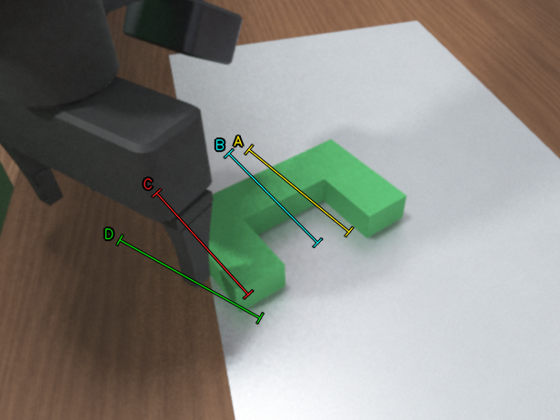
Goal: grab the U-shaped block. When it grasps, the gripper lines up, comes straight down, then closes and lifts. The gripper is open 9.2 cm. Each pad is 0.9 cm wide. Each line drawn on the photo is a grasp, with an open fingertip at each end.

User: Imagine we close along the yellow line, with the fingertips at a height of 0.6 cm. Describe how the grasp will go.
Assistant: It's held firmly, and lifts cleanly.
